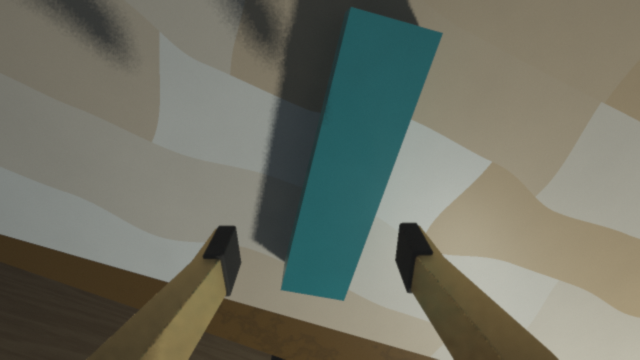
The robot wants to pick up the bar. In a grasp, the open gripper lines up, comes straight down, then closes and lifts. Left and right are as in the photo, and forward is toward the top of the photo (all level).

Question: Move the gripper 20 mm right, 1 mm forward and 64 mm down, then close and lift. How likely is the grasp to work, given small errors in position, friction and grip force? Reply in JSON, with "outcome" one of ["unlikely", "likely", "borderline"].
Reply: {"outcome": "borderline"}

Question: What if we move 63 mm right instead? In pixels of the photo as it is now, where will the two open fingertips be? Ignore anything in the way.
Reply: (412, 243) and (568, 240)

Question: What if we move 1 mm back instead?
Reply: (239, 246) and (396, 244)

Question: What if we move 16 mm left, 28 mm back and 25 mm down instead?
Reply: (224, 261) and (344, 259)
